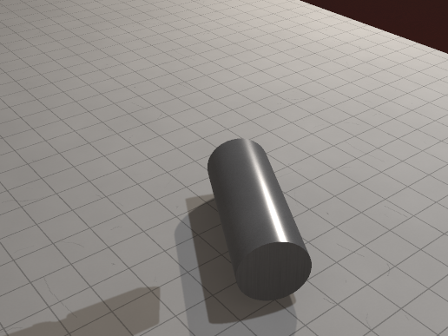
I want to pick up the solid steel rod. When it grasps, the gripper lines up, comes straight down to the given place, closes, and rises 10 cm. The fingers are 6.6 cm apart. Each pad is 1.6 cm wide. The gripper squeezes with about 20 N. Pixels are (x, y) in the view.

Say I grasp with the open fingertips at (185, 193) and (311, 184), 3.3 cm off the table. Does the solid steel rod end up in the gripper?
No
